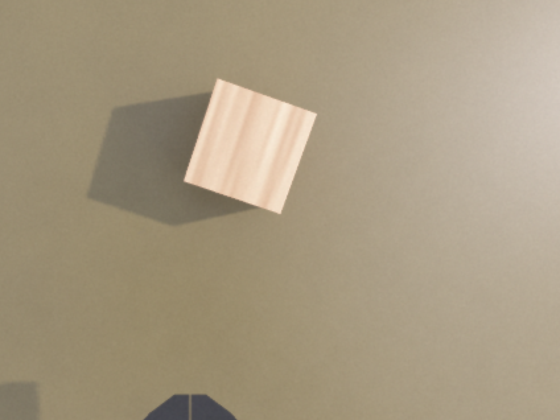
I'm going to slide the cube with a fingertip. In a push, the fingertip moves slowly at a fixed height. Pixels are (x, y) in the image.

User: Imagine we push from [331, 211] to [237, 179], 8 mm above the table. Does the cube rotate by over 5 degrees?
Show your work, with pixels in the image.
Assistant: In the image, it goes mostly left.
The center of mass is at [244, 149].
The push's line passes below the center of mass.
Pushing left, below the center of mass, turns it clockwise.
Answer: Yes
